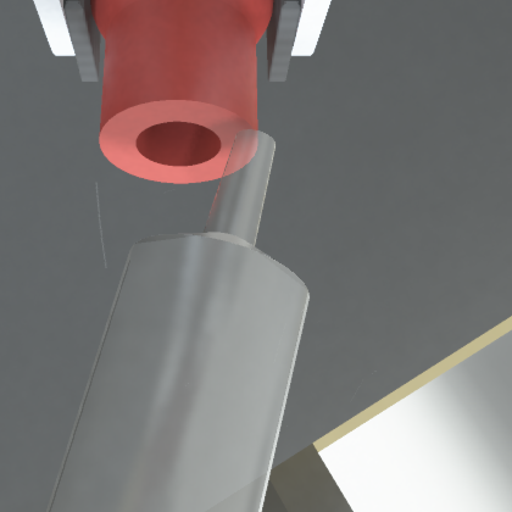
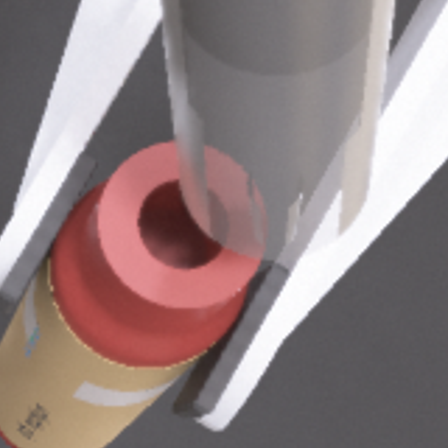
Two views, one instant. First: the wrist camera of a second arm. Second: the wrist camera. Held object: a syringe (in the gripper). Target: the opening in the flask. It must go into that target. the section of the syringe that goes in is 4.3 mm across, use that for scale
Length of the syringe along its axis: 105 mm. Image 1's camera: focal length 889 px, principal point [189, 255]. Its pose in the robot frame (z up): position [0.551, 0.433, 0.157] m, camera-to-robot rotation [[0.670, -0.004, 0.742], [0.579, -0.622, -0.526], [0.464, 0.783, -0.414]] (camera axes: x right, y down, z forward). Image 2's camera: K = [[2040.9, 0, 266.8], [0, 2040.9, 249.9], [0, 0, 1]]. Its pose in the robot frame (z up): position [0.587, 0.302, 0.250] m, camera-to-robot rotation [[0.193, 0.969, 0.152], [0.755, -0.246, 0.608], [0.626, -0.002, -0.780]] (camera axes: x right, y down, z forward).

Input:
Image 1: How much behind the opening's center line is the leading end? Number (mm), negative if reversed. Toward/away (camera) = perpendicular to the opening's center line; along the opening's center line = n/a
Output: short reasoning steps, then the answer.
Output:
Image 1: leading end at [255, 141], opening at [178, 144]
Image 2: leading end at [274, 228], opening at [183, 224]
Let g be the gap along the axis, d the offset away from image 1's camera, and s the offset to the right in image 1
s ≈ 6.6 mm
In image 1 it looks -0.5 mm out along the axis: 0.85 g + 0.52 d - 0.03 s = -0.5
In image 2 it looks 4.1 mm out along the axis: 0.29 g - 0.95 d + 0.14 s = 4.1
Solving: g = 1.4 mm, d = -2.9 mm
Answer: -2.9
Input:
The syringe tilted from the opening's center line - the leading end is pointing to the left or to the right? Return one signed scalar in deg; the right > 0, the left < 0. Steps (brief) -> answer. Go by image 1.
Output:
Leading end at [255, 141]
30 mm back along its center line: [159, 493]
If it were straight, that would be at [262, 507]
The difference has a component of 102.8 px to the left
At about 14.18 px/mm, that's 102.8 / 14.18 = 7.2 mm
Its rear end leans asin(7.2 / 30) = 14° that way, so its leading end points to the right
Answer: 14
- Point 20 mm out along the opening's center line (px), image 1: [173, 363]
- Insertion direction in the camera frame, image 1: [0.01, -0.91, 0.41]
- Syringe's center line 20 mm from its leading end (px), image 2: [275, 132]
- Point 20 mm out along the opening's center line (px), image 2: [233, 158]
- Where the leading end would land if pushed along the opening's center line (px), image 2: [270, 233]
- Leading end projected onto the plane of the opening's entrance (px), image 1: [255, 126]
